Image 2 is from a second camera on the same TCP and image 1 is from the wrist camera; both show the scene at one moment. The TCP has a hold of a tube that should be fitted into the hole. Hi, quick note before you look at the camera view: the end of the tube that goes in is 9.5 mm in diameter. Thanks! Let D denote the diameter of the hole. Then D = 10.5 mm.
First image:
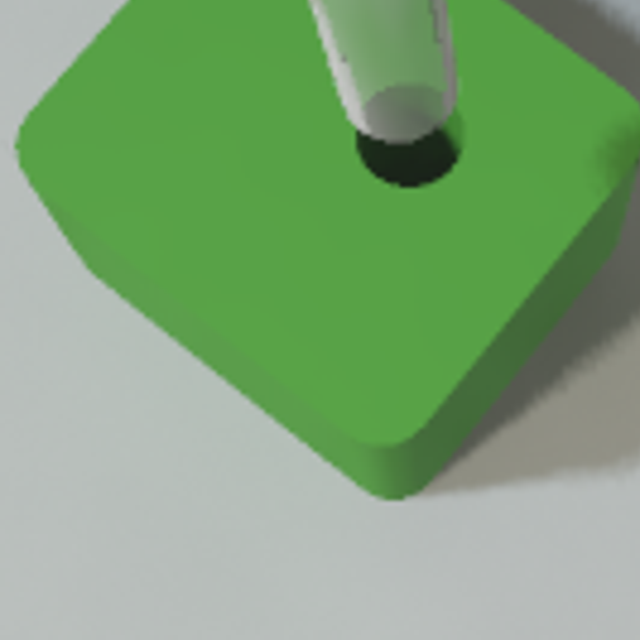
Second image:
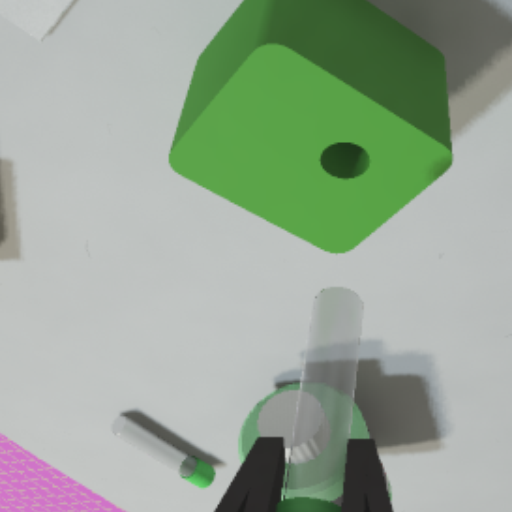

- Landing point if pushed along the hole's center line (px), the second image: (345, 183)
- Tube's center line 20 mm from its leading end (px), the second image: (327, 390)

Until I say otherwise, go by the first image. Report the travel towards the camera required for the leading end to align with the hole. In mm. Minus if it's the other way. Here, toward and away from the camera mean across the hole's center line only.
-6.7

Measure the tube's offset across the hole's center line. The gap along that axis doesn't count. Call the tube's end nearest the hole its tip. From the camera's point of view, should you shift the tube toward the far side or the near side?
The far side
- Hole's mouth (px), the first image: (409, 134)
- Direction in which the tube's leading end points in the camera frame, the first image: [0.04, 0.31, 0.95]
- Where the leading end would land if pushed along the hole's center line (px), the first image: (409, 202)

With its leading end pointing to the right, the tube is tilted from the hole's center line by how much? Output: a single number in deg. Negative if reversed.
3

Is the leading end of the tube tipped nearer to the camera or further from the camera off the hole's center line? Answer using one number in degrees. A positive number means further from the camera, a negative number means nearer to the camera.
-2
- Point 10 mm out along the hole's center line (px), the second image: (342, 194)
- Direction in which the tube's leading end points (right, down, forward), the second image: [0.07, -0.69, 0.72]
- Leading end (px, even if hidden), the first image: (400, 90)
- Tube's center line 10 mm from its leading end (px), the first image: (388, 42)
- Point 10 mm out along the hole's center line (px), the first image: (407, 100)
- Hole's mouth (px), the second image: (345, 160)
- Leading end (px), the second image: (338, 301)

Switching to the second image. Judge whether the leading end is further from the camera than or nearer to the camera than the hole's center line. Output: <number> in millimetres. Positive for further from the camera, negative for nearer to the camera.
6.7

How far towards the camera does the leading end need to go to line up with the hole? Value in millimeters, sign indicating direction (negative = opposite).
6.7
